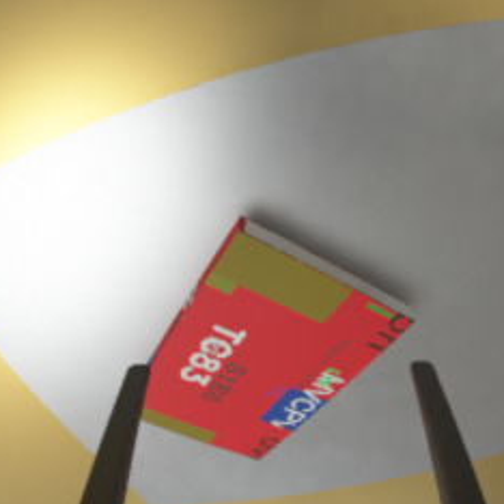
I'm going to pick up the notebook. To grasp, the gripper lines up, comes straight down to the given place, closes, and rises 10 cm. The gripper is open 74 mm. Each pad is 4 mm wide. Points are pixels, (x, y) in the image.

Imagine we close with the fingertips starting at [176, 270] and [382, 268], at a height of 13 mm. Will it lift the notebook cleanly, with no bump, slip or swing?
No.
